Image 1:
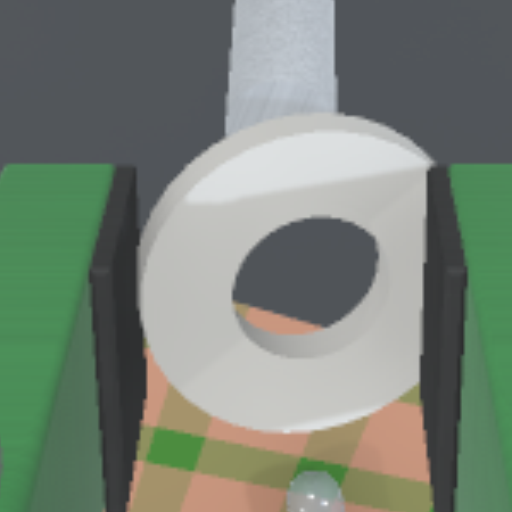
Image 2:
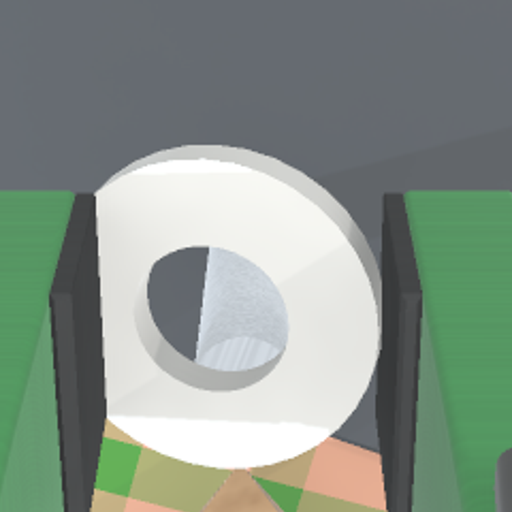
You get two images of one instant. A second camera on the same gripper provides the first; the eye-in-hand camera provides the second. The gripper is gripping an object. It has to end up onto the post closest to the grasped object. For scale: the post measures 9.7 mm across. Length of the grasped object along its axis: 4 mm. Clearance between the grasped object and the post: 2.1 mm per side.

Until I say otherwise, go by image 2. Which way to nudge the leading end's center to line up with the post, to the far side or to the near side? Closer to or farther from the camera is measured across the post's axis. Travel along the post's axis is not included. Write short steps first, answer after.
Image 2: leading end at (222, 301), post at (243, 385)
Image 1: leading end at (301, 266), post at (280, 128)
Let g be the gap along the axis, d the offset away from image 2's camera, and s the offset to the right in image 2
s ≈ -2.4 mm
In image 2 it looks -7.5 mm out along the axis: 0.33 g + 0.94 d + 0.02 s = -7.5
In image 1 it looks 12.1 mm out along the axis: 0.54 g - 0.84 d - 0.02 s = 12.1
Solving: g = 6.5 mm, d = -10.2 mm
Answer: Far side
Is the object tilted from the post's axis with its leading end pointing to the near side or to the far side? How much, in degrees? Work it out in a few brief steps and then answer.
Leading end at (222, 301)
10 mm back along its center line: (192, 349)
If it were straight, that would be at (219, 335)
The difference has a component of 17.4 px to the far side
At about 11.34 px/mm, that's 17.4 / 11.34 = 1.5 mm
Its back end leans asin(1.5 / 10) = 9° that way, so its leading end points to the near side
Answer: Near side, 9°
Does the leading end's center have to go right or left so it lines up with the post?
Right
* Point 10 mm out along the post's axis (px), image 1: (279, 194)
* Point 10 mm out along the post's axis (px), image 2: (242, 423)
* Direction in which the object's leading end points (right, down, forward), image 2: [0.23, -0.41, 0.88]
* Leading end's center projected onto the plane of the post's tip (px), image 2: (223, 281)
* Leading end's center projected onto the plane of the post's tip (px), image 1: (302, 223)
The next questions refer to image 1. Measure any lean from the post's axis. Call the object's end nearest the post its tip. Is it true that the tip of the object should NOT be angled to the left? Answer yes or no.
yes
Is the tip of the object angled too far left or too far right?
Too far left
